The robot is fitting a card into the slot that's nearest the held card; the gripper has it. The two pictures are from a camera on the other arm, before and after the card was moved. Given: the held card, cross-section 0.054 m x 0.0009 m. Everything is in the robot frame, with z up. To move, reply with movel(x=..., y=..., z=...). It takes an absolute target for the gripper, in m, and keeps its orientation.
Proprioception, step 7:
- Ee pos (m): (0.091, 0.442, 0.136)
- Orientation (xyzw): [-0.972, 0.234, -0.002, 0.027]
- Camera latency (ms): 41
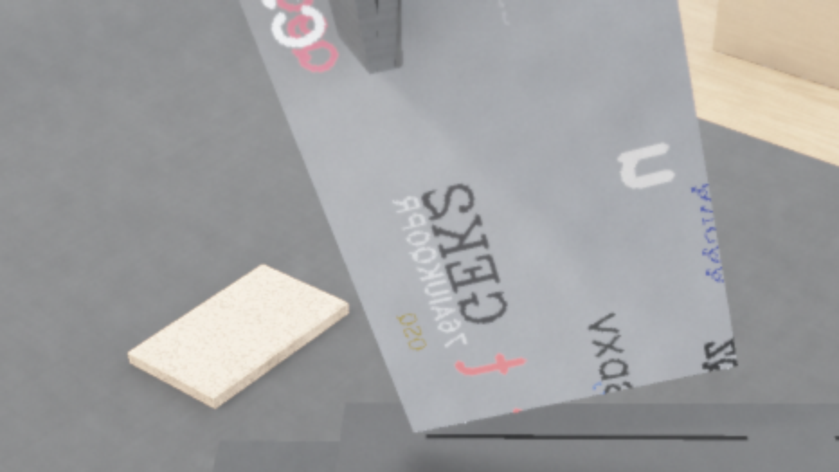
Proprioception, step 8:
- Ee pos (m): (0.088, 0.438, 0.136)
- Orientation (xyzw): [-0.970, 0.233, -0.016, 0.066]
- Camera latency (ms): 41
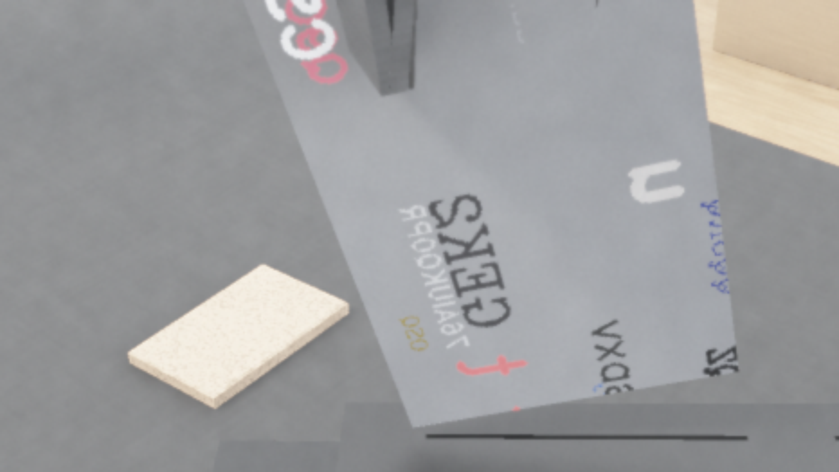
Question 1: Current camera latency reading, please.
41 ms
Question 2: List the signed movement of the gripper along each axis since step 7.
(-0.003, -0.004, 0.000)
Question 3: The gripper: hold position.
movel(x=0.088, y=0.438, z=0.136)
